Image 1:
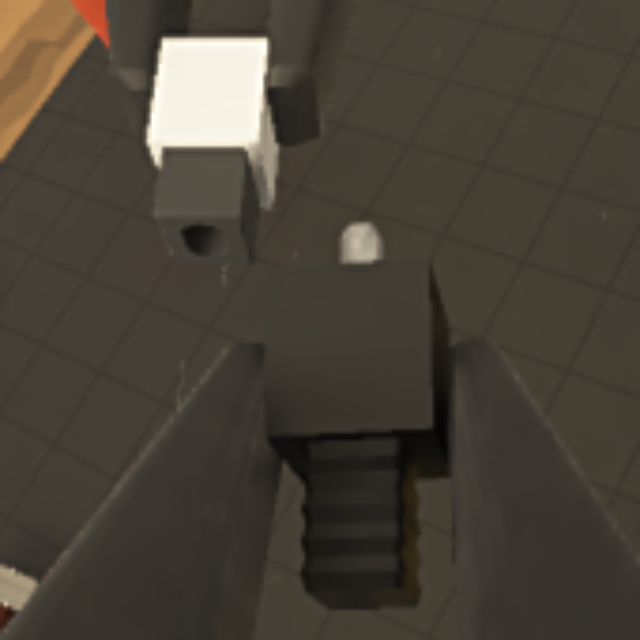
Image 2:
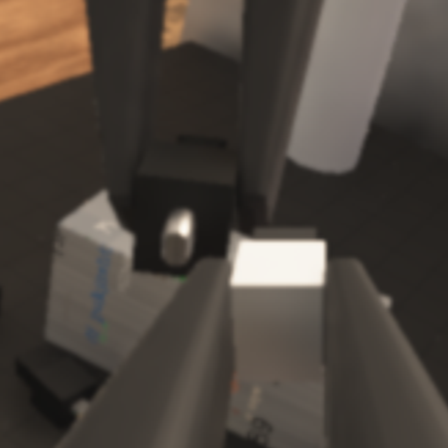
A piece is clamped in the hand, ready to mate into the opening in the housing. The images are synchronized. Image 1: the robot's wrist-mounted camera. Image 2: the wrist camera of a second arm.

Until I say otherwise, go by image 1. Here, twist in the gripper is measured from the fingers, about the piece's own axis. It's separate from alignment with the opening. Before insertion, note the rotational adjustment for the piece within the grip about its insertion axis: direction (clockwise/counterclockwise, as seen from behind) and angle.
Clockwise, 8°

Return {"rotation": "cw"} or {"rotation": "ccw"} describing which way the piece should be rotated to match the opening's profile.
{"rotation": "cw"}

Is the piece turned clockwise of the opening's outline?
No.

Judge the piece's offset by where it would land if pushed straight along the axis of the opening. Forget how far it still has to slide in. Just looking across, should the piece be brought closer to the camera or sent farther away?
farther away

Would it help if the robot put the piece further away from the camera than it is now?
Yes

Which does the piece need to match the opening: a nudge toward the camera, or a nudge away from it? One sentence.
It needs a nudge away from the camera.

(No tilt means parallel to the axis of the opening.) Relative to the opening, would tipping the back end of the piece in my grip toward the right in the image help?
No

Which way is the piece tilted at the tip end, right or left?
Left

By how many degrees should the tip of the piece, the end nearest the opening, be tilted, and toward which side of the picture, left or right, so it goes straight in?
2° to the right

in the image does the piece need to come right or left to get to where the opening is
left

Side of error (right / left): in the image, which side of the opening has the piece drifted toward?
Right

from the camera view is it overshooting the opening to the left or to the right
to the right
